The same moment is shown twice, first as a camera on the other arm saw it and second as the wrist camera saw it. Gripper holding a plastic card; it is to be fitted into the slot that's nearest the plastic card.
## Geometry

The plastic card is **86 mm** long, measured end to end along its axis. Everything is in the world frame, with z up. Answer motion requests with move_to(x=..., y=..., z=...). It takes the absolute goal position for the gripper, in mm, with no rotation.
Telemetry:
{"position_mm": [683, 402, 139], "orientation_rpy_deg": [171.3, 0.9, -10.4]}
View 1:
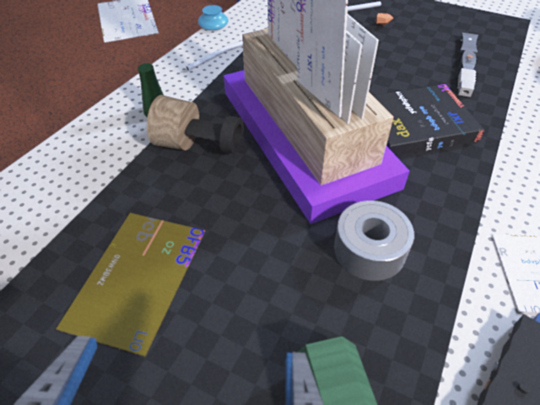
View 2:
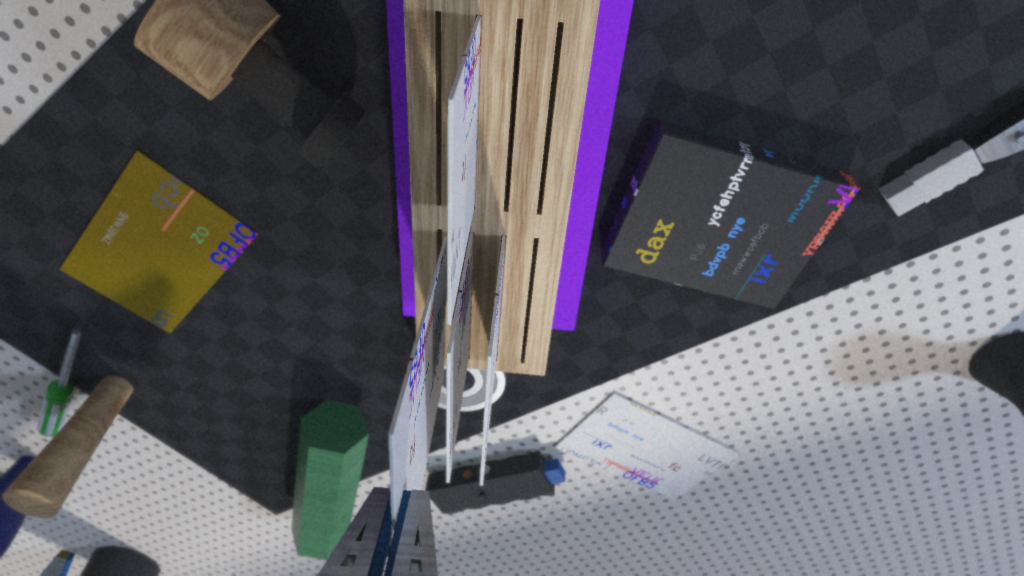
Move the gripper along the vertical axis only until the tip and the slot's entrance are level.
move_to(x=683, y=402, z=135)
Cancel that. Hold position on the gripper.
move_to(x=683, y=402, z=139)
